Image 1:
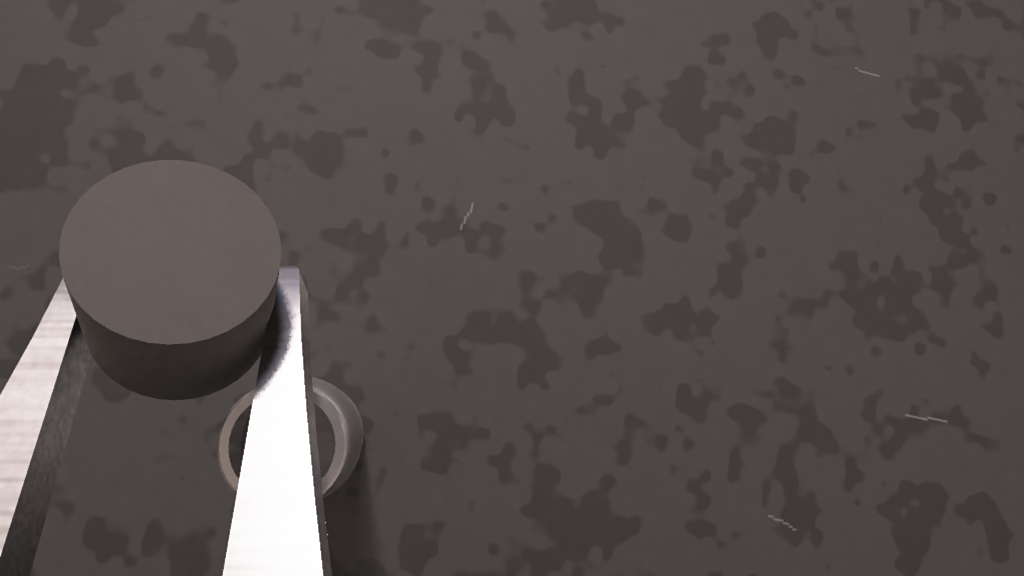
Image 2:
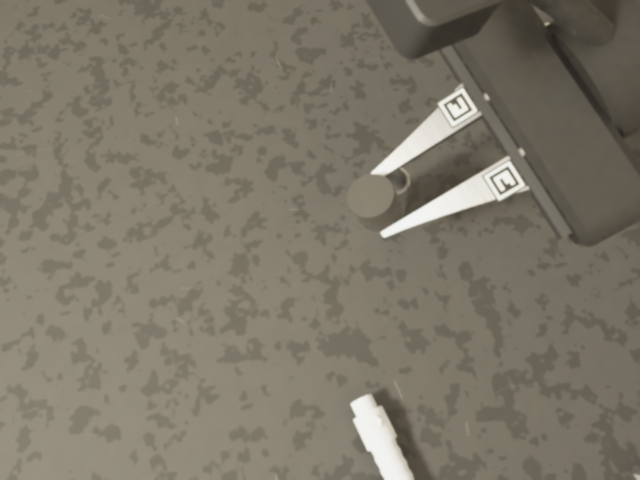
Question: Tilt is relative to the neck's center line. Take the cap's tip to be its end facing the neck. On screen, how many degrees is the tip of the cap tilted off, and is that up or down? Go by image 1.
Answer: 17°, down
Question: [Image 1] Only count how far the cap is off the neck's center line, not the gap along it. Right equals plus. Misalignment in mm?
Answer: -15.0 mm
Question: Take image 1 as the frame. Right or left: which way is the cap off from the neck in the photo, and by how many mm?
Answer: Left, 15.0 mm
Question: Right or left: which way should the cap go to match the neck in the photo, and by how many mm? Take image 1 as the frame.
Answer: Right, 15.0 mm
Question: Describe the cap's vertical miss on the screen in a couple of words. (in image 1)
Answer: Too far up
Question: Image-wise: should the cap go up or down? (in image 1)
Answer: Down
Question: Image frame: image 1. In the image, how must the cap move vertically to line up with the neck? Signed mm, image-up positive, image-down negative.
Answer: -19.2 mm
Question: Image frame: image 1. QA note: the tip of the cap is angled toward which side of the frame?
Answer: Left
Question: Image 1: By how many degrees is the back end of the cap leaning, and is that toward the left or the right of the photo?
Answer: 9°, toward the right.
